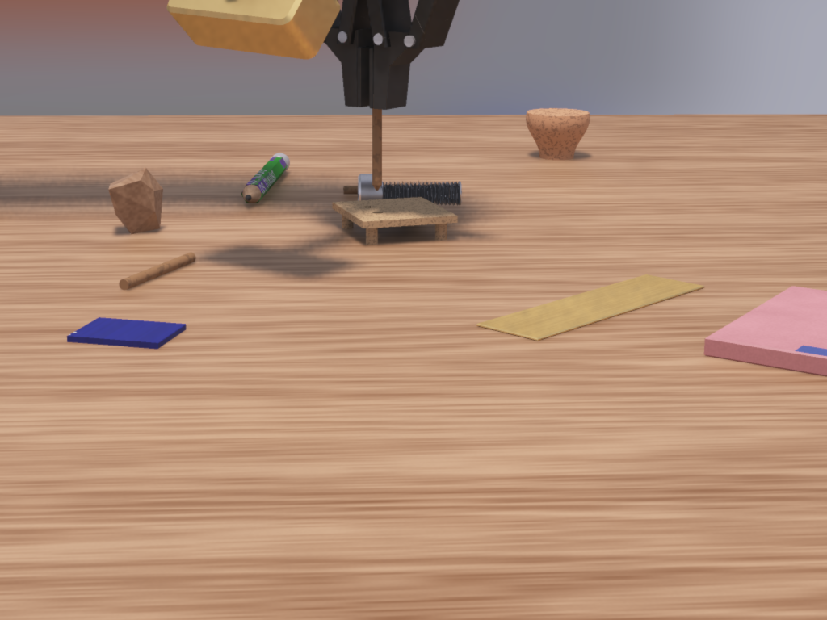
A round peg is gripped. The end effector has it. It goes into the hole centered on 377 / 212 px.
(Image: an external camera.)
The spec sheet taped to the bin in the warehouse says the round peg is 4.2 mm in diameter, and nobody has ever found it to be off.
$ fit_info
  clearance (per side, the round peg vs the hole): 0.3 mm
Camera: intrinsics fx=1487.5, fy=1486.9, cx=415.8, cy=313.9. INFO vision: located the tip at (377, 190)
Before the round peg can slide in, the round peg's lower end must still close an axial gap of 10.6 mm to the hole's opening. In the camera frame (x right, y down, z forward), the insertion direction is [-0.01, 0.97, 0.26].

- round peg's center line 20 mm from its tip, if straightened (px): (377, 143)
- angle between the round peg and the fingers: 0.0 degrees
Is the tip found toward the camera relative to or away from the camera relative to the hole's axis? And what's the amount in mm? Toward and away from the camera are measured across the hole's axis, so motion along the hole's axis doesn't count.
Unclear from this view: probably between 8 mm toward and 2 mm away. A closer look or another angle would help.
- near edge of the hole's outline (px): (377, 213)
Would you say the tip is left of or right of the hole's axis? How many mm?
0 mm
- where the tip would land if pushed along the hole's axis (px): (377, 214)
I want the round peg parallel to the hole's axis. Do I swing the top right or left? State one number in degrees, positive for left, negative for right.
0.0
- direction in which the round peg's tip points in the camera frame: [-0.01, 0.97, 0.26]
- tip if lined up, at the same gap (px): (377, 188)
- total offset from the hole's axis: 5 mm
